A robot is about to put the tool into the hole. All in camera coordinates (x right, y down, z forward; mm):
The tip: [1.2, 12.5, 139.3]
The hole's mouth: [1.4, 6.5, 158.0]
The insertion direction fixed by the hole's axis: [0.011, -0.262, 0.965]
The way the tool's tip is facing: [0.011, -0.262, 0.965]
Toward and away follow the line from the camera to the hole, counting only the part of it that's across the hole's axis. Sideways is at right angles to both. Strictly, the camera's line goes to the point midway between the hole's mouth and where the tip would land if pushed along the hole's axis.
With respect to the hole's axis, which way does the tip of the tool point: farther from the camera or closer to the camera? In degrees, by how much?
0°

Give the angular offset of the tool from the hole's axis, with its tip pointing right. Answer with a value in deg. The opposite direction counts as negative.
0

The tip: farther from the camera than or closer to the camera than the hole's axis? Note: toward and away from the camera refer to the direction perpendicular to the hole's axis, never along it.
Farther
